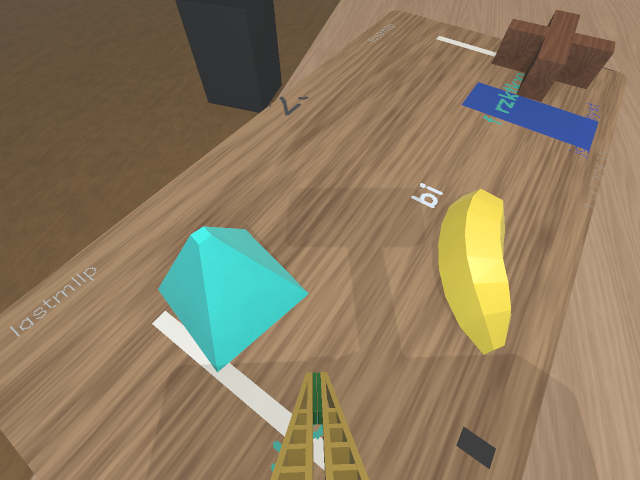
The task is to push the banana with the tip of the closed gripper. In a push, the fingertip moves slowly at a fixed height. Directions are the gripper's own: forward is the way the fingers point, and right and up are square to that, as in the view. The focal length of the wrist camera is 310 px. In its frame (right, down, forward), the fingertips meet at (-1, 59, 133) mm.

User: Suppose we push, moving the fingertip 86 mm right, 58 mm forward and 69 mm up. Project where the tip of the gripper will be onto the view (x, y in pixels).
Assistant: (457, 208)

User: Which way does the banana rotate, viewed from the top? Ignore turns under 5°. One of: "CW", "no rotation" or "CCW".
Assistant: CW
